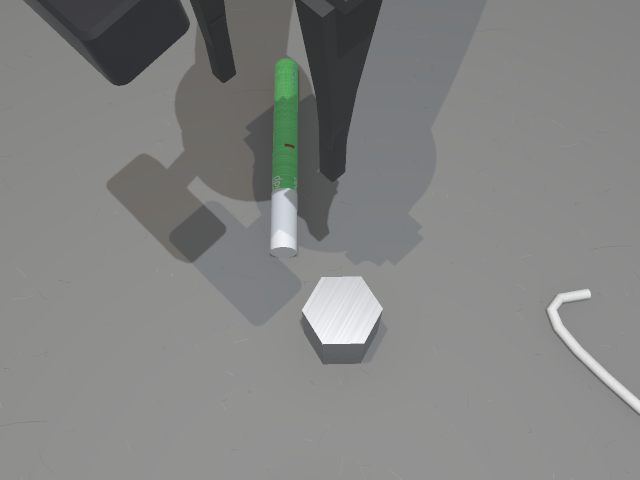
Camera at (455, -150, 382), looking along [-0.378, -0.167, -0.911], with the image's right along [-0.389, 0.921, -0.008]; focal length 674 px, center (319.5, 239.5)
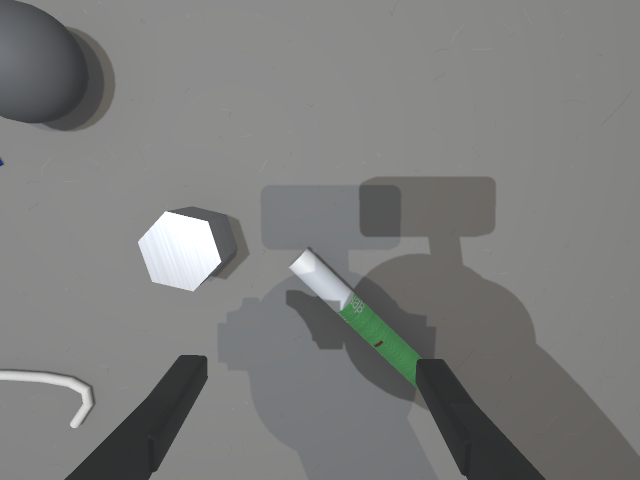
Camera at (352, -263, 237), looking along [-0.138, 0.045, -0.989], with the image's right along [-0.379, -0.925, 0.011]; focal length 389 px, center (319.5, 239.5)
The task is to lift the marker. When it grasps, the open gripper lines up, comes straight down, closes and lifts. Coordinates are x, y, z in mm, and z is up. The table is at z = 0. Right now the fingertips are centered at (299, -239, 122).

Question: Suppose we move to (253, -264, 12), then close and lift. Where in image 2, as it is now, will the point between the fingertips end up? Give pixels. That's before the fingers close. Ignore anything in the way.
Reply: (380, 335)

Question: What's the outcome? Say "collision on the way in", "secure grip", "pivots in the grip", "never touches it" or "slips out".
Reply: slips out

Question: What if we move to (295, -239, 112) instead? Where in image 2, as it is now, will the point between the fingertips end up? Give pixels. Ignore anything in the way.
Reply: (317, 366)

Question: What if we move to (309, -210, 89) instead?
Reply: (235, 335)

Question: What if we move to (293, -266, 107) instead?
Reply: (388, 338)

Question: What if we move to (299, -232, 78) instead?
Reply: (296, 326)
